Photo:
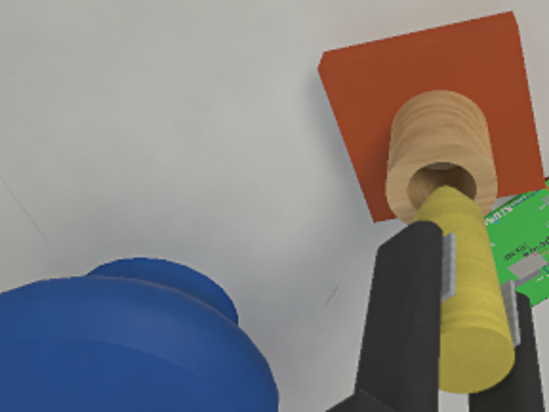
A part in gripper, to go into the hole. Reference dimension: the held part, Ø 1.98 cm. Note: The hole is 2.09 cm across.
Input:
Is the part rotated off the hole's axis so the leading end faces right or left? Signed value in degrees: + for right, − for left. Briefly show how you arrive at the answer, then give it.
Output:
Leading end at [445, 198]
50 mm back along its center line: [464, 336]
If it were straight, that would be at [451, 343]
The difference has a component of 12.6 px right
At about 4.62 px/mm, that's 12.6 / 4.62 = 2.7 mm
Its back end leans asin(2.7 / 50) = 3° that way, so its leading end points left
Answer: -3
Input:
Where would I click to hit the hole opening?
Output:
[441, 190]
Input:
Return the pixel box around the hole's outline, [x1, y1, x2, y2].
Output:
[407, 162, 476, 217]
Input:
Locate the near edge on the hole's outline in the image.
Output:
[440, 162]
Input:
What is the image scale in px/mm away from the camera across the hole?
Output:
2.7
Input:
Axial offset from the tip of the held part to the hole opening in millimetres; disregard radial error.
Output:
4.4 mm
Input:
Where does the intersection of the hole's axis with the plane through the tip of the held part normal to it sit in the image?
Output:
[442, 200]
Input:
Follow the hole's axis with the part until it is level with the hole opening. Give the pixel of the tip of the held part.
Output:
[444, 189]
